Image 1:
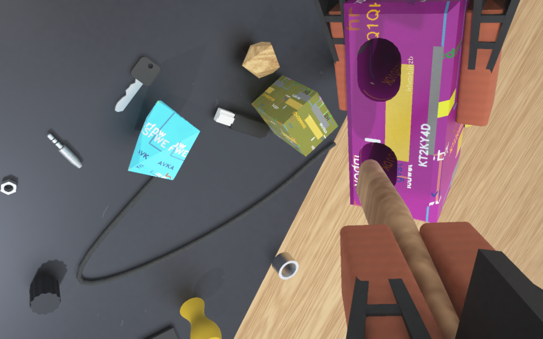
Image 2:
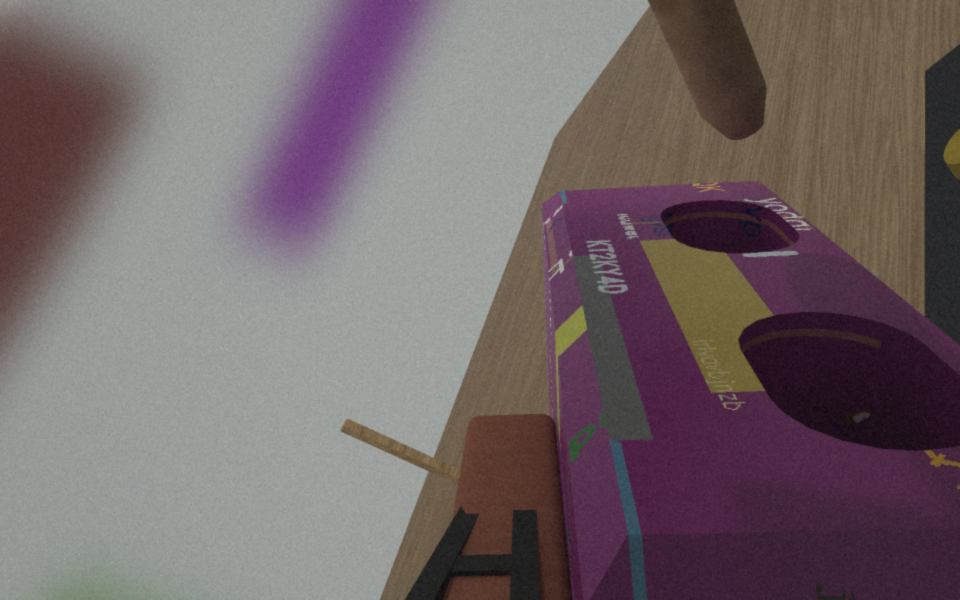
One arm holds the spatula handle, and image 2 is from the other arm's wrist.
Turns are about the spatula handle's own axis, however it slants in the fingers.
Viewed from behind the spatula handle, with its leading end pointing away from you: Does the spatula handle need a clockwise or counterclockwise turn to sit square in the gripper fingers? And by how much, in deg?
Counterclockwise, 9 deg
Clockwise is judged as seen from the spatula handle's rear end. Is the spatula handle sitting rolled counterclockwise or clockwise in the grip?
Clockwise
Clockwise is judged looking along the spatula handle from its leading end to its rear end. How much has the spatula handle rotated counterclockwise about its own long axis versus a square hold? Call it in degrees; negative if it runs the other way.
9
